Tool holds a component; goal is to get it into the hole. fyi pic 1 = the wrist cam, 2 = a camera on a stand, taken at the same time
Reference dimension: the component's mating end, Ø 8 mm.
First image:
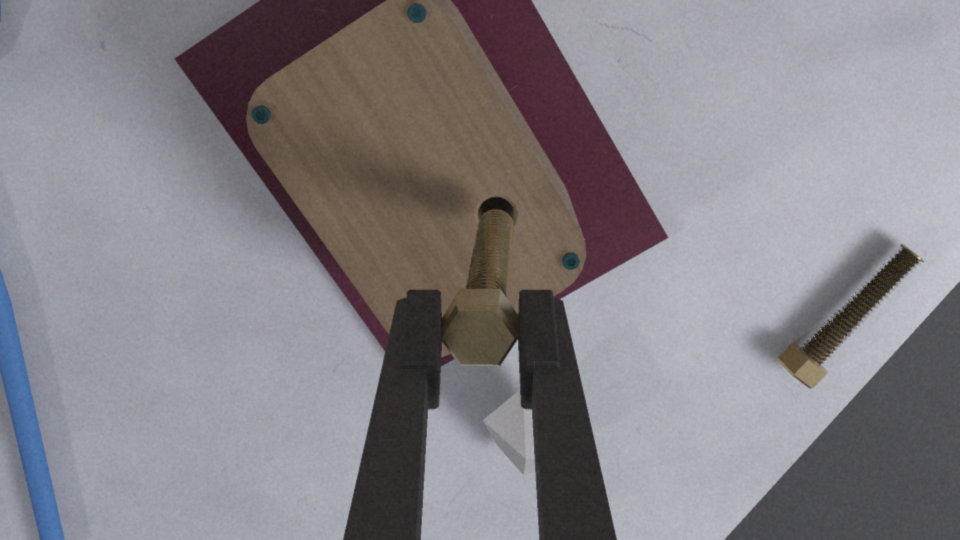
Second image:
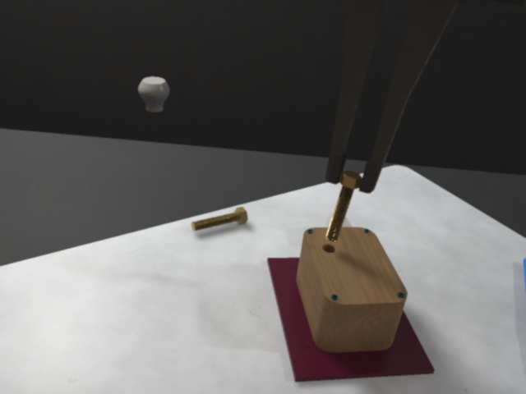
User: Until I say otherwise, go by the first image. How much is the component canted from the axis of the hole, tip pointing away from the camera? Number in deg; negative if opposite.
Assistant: -8
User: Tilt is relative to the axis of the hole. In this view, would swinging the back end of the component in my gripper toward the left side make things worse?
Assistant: Yes
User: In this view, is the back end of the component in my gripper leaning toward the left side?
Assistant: Yes
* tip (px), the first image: (496, 225)
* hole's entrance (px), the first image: (496, 215)
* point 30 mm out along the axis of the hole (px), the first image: (498, 258)
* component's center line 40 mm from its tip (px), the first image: (481, 320)
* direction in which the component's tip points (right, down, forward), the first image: [0.08, -0.47, 0.88]
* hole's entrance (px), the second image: (329, 248)
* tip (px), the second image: (331, 238)
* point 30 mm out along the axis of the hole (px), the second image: (337, 209)
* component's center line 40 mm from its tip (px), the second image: (349, 183)
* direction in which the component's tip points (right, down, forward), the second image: [-0.22, 0.88, 0.42]
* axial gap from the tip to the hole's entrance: 8 mm
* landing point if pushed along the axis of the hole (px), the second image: (329, 248)
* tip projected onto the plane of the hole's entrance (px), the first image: (495, 215)
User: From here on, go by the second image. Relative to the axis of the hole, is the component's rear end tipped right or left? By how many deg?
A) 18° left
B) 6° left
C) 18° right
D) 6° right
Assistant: D
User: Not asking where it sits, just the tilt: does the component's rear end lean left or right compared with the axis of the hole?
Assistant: right
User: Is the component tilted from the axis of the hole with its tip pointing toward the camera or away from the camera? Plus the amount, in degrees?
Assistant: toward, 7°
